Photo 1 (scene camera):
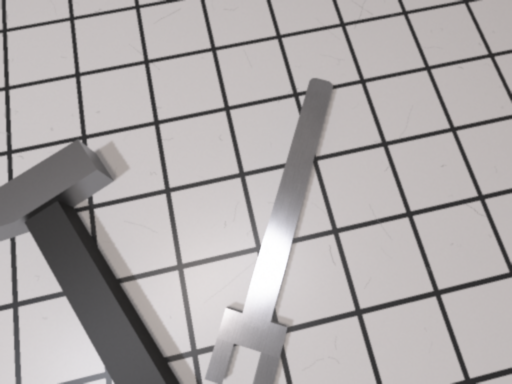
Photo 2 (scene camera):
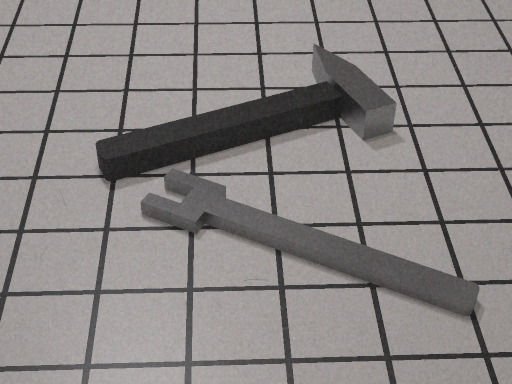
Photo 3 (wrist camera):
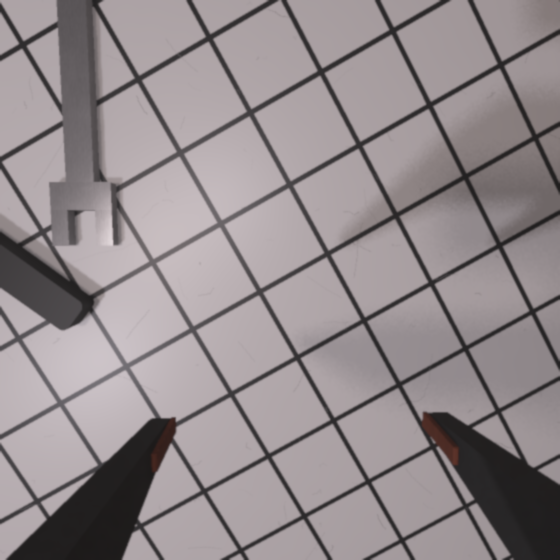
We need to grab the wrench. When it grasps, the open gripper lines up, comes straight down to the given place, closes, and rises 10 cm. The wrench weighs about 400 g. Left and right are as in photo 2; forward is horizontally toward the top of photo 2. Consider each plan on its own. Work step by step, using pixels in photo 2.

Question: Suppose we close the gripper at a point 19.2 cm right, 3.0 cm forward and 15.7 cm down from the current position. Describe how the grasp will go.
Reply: Open fingertips: [241, 305] and [300, 218]
Their height above the table: 0.7 cm
Way in: clear.
The fingers overlap it by 0.4 cm from their tips.
Width at the pads: 1.8 cm
Once gripped, the pads press on it head-on.
Weight: about 400 g
Center of mass: [290, 237], 0.1 cm horizontally from the middle of where it's gripped
The pads can hold that.
Answer: It's held firmly, and lifts cleanly.

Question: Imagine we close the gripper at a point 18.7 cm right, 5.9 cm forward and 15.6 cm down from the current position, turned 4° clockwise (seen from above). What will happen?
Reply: Open fingertips: [229, 268] and [294, 191]
Their height above the table: 0.7 cm
Way in: clear.
The fingers overlap it by 0.4 cm from their tips.
Width at the pads: 1.8 cm
Once gripped, the pads press on it head-on.
Weight: about 400 g
Center of mass: [290, 237], 1.8 cm horizontally from the middle of where it's gripped
The pads can hold that.
Answer: It's held firmly, and lifts cleanly.
